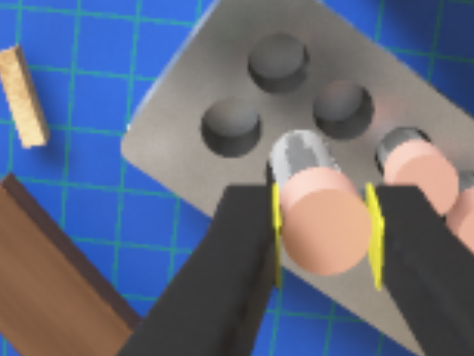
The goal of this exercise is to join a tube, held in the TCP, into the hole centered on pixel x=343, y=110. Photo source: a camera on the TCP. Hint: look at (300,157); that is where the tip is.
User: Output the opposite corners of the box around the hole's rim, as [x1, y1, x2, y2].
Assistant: [312, 80, 374, 140]

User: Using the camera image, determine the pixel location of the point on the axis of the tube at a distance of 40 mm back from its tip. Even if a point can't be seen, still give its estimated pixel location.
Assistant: (323,220)

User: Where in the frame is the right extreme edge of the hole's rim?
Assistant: (374,110)

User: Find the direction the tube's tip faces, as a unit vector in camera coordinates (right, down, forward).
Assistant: [-0.06, -0.32, 0.94]

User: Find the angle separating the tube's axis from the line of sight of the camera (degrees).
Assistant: 16 degrees

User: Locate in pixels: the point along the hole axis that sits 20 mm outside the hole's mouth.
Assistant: (354,130)

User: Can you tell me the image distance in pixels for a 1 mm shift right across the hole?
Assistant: 4.2

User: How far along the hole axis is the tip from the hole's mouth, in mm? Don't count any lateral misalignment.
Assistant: Hard to tell when looking along the axis: about 12 to 35 mm. A side view would settle it.

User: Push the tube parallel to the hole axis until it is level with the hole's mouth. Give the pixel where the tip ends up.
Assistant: (291,124)

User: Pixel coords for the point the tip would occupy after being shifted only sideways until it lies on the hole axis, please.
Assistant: (359,141)

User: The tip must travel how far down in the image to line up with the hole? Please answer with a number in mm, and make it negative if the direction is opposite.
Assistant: -3

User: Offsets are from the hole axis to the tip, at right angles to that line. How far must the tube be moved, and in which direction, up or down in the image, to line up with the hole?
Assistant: 3 mm up

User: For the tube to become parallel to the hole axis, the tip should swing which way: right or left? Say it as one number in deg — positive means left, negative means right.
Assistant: -2

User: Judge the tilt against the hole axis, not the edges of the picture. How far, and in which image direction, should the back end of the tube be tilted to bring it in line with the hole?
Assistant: 2° to the left

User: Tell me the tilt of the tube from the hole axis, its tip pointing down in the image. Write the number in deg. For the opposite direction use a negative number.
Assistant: 0
